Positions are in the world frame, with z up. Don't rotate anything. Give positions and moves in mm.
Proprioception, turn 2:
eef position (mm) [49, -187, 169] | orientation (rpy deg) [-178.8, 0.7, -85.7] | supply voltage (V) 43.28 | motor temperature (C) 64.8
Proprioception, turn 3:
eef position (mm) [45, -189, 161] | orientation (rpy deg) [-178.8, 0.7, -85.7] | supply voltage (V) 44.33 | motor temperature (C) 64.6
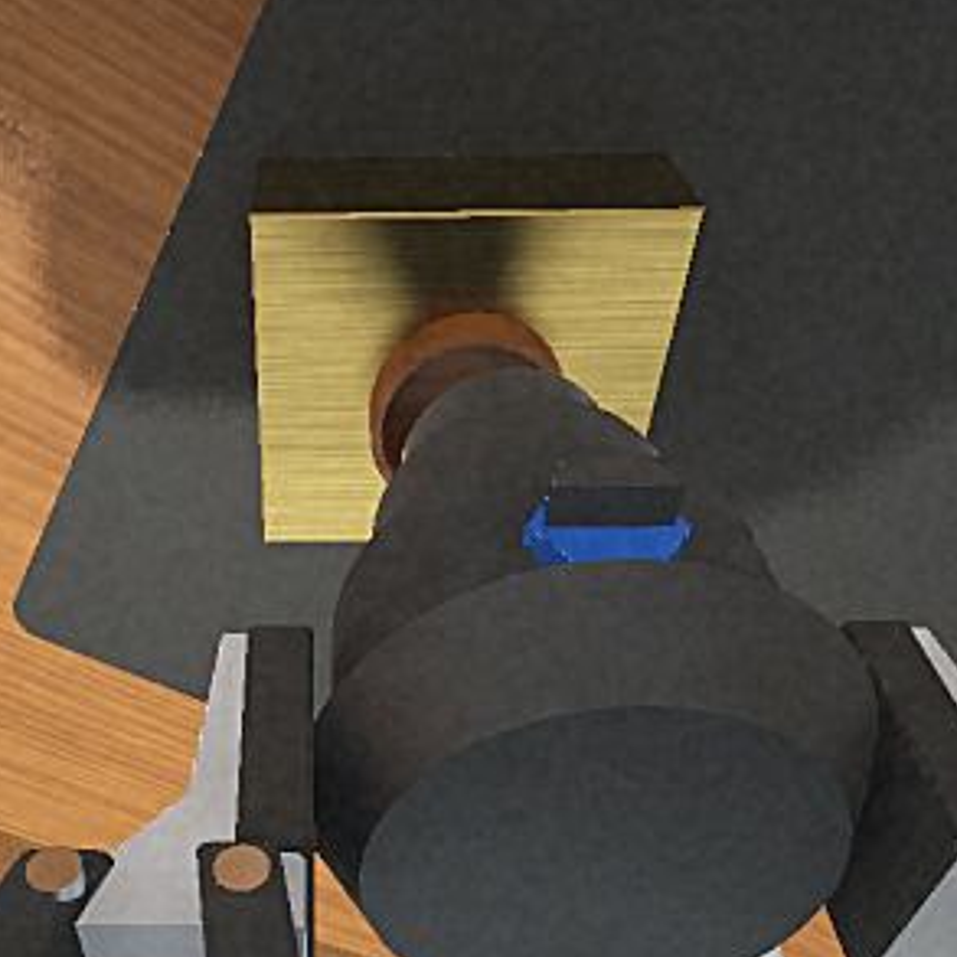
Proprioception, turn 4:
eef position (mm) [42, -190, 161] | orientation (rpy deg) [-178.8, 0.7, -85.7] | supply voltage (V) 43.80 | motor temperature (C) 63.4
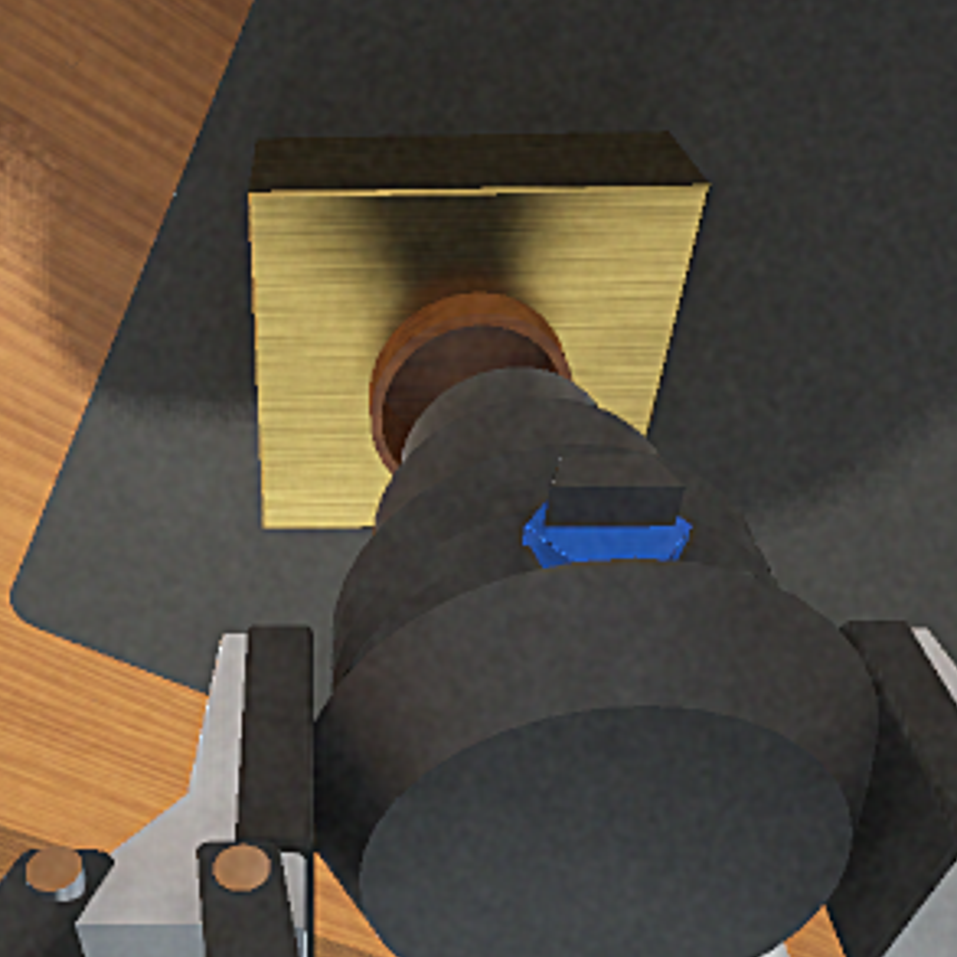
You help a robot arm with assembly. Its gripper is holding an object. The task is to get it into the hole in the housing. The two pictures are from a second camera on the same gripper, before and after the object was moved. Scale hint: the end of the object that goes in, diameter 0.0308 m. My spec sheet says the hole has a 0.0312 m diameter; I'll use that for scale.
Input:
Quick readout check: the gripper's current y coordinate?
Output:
-190

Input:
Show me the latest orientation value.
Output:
[-178.8, 0.7, -85.7]

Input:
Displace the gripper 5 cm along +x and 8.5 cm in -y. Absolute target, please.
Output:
[92, -275, 161]

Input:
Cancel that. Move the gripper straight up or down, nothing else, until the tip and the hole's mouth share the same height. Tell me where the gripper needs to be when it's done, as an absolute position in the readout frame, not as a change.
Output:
[42, -190, 132]
